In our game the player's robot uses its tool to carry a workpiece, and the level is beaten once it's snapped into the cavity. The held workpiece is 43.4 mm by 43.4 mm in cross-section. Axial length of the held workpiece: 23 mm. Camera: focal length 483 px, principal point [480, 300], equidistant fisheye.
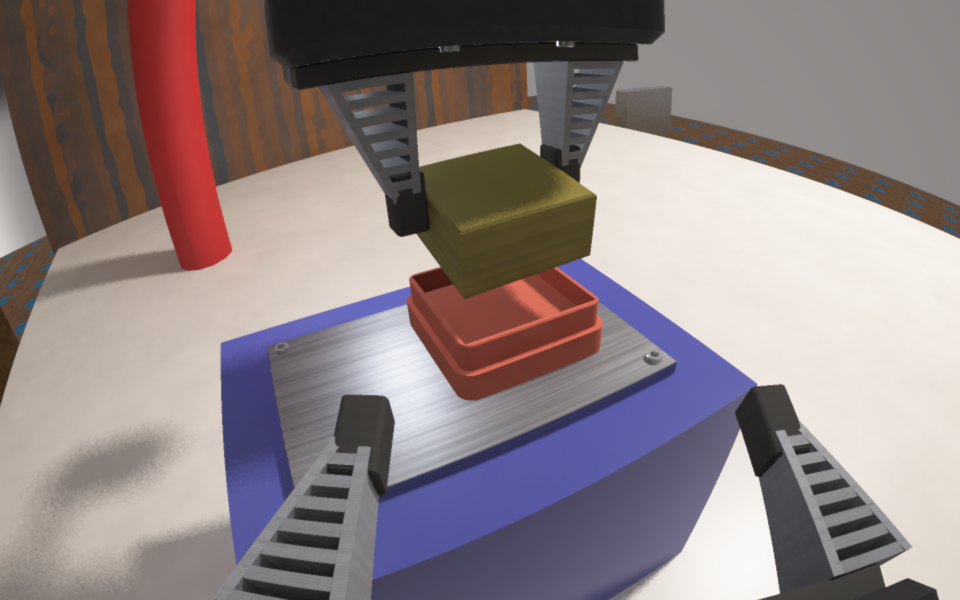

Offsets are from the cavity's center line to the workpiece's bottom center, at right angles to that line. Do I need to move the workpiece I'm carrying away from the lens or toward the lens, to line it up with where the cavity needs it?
I need to move it toward the lens.
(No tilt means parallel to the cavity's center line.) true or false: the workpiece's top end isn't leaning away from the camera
true
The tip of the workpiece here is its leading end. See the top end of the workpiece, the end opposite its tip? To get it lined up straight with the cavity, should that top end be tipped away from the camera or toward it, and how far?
Away from the camera, 9 degrees.
